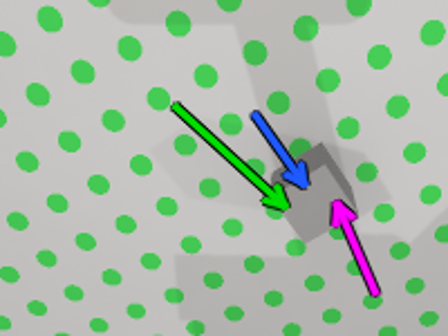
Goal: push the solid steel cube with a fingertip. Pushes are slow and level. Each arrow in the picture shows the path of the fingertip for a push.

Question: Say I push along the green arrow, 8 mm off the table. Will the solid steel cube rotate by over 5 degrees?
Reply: Yes.
